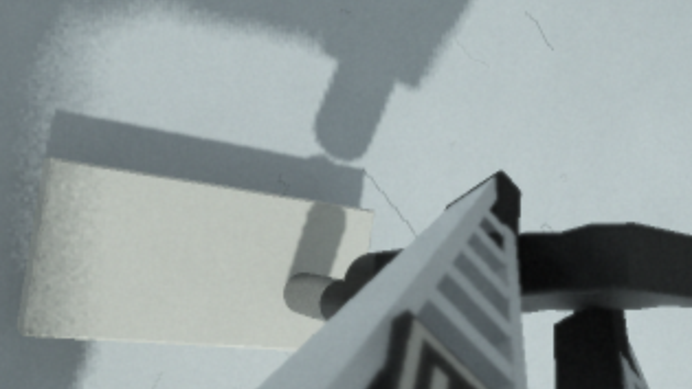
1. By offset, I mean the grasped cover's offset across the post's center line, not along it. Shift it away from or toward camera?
Toward
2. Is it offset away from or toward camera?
Away
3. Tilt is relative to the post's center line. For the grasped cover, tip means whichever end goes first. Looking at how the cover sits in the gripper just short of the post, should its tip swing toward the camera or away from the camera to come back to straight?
Its tip should swing 5° away from the camera.
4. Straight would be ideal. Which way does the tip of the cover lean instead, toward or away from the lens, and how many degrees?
Toward the lens, 5°
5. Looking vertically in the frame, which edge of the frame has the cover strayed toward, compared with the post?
The top edge
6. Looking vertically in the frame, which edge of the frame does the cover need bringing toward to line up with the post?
The bottom edge
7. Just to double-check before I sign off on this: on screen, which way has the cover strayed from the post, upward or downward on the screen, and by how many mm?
Upward, 4.8 mm
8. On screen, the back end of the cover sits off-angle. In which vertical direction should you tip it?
Down
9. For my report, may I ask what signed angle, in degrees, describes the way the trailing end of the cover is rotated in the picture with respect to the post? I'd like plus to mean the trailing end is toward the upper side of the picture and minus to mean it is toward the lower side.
+9°
